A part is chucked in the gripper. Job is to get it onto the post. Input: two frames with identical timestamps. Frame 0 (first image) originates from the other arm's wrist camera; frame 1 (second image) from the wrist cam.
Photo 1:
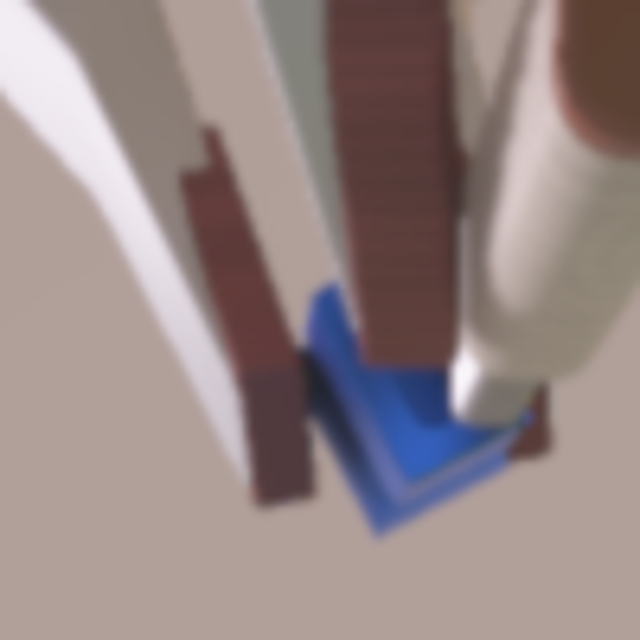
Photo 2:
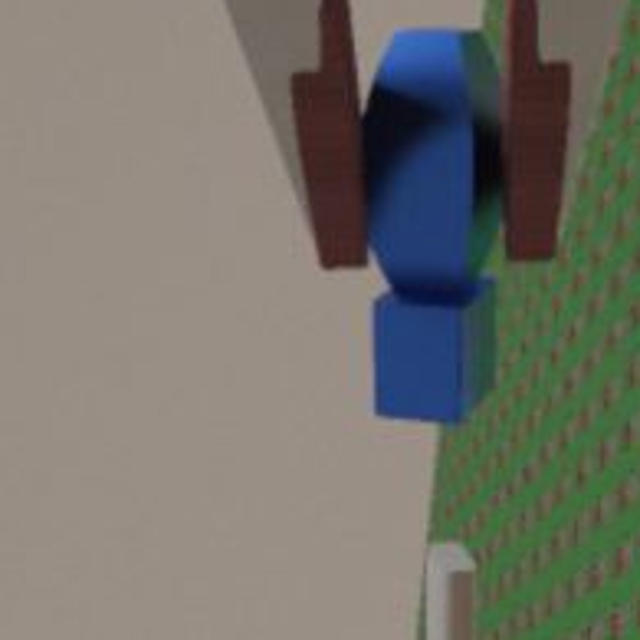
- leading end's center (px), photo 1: (420, 358)
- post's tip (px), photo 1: (489, 352)
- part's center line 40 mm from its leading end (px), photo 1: (385, 434)
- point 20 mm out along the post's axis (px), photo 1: (464, 406)
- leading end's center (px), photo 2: (436, 401)
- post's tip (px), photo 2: (451, 556)
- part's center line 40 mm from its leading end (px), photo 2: (438, 49)
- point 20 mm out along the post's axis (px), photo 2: (454, 410)
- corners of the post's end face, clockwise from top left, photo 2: (425, 544), (458, 541), (478, 569), (444, 572)
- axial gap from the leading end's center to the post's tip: 22.5 mm
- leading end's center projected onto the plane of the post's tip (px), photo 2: (434, 570)
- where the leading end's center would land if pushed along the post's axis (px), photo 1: (443, 291)
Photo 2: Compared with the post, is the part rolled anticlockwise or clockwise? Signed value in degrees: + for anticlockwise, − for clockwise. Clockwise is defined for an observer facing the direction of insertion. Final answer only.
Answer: -31
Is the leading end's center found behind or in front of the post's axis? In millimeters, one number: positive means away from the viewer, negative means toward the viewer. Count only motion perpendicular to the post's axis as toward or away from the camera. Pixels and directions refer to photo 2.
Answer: -4.6
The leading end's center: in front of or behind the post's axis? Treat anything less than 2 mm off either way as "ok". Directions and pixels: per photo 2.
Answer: in front
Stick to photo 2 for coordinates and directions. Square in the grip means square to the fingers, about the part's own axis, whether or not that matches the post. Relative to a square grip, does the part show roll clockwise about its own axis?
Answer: yes
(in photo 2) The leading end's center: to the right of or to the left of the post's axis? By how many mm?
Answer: left, 2.3 mm
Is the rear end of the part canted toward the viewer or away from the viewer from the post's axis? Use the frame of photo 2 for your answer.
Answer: toward
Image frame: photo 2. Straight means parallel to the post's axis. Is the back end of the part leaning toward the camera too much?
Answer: Yes
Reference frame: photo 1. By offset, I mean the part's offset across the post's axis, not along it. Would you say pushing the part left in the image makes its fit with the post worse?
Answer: Yes
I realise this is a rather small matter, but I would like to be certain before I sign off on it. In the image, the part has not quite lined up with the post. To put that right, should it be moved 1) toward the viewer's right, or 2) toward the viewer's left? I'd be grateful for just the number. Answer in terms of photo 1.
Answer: 1
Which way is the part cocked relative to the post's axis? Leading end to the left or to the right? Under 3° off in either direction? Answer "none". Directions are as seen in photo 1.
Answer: none
